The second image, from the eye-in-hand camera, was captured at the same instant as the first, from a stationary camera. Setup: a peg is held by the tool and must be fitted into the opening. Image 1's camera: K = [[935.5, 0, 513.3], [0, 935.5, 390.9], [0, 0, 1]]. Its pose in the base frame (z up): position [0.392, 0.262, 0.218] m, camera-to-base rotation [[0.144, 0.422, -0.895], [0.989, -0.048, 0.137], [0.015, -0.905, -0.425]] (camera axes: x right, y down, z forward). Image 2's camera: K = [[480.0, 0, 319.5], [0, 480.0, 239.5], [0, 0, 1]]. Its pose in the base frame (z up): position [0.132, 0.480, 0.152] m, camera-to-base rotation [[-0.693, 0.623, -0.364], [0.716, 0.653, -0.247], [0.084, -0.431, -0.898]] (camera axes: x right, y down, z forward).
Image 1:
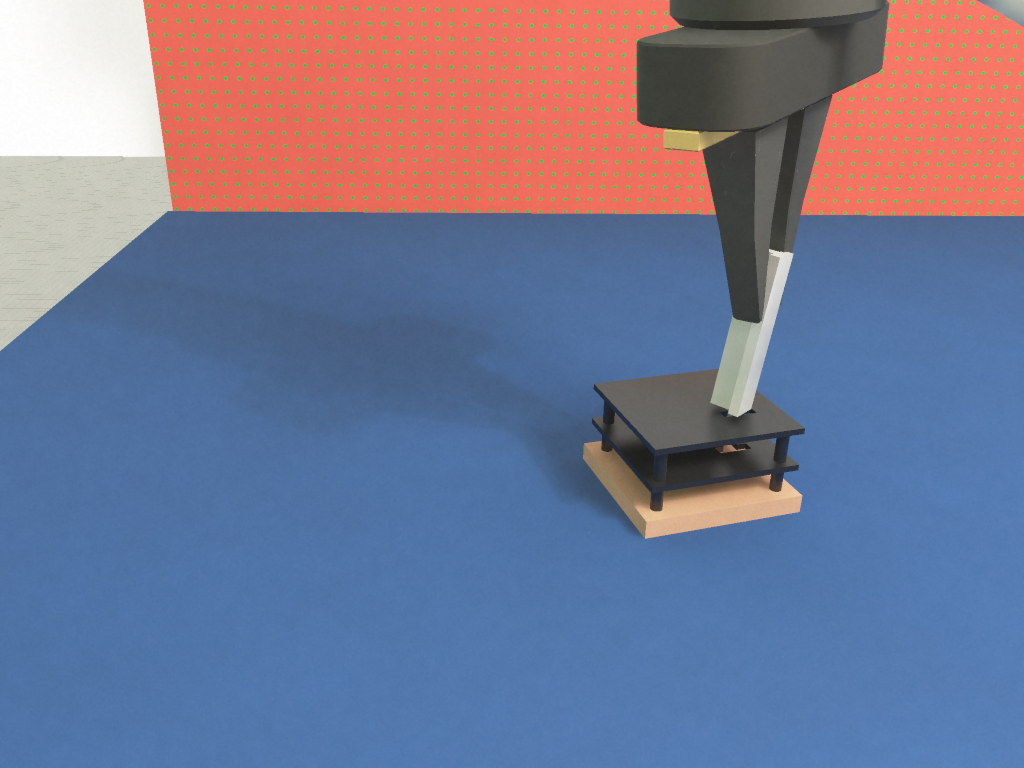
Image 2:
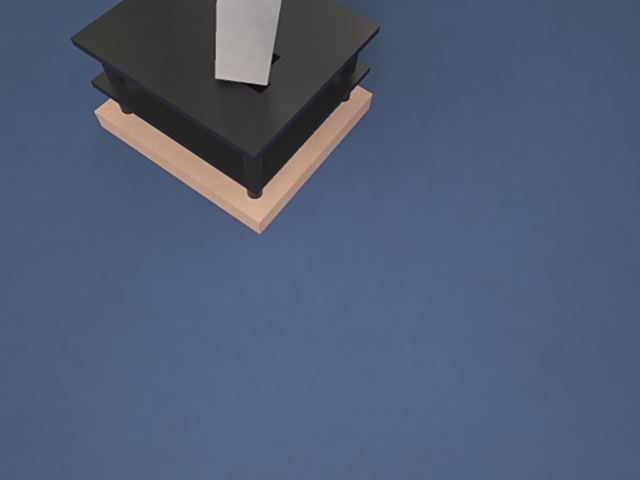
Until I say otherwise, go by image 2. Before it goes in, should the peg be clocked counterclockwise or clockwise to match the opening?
clockwise
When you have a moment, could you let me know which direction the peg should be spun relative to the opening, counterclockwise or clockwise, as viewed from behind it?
Clockwise
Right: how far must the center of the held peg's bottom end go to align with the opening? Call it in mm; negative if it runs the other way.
3.6
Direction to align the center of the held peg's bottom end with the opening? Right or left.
right
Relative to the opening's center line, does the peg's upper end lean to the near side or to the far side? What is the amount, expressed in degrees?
near side, 5.3°
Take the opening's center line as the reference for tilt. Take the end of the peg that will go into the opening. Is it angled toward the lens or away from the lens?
Away from the lens
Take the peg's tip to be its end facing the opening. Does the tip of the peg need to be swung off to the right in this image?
Yes.
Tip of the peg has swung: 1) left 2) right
1
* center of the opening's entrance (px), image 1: [731, 407]
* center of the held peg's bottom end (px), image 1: [728, 406]
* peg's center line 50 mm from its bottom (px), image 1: [759, 289]
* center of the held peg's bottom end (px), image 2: [242, 61]
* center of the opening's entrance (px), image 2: [256, 66]
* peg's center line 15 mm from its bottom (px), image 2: [246, 19]
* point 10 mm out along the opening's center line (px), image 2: [254, 37]
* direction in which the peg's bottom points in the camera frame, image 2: [-0.21, 0.35, 0.91]
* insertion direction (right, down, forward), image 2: [-0.08, 0.43, 0.90]
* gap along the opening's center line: 1.6 mm
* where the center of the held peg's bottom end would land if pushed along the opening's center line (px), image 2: [243, 65]
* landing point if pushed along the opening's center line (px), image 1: [728, 410]
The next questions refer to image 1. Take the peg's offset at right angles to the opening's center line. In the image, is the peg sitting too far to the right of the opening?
No
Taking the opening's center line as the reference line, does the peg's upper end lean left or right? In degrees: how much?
right, 7.0°
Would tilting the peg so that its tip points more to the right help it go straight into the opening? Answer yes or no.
yes
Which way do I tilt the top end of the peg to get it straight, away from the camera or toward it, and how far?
Toward the camera, 5.1 degrees
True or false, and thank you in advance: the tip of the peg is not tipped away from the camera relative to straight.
True
